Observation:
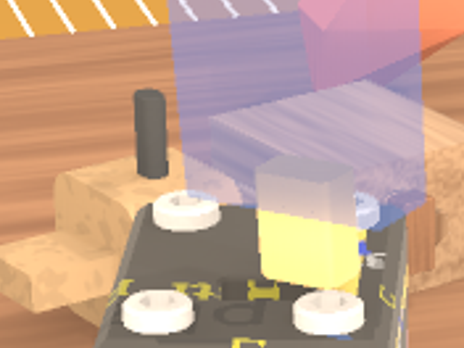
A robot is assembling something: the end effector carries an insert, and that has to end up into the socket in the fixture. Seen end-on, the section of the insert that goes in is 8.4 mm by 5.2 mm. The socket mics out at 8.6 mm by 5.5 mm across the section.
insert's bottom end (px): (311, 274)
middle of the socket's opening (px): (265, 288)
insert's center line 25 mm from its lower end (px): (292, 12)
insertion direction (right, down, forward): [0.01, 0.90, 0.44]
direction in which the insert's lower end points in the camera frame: [0.05, 0.90, 0.44]
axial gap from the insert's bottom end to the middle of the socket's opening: 0.14 cm
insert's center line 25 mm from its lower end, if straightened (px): (304, 12)
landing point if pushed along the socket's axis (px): (311, 289)

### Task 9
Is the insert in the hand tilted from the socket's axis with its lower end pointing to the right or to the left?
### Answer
right

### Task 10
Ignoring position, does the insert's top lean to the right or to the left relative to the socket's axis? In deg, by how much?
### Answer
left, 2 degrees

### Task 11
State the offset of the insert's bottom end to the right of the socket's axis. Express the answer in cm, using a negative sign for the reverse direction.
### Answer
+0.42

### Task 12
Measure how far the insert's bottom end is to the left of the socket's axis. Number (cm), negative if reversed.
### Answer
-0.42

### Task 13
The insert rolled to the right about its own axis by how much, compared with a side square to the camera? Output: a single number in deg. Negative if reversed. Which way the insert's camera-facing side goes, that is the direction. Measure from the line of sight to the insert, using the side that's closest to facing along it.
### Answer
-36

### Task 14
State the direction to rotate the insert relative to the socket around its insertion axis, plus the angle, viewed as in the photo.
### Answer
counterclockwise, 30°

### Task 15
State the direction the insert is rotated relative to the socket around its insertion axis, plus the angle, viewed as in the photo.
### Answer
clockwise, 30°
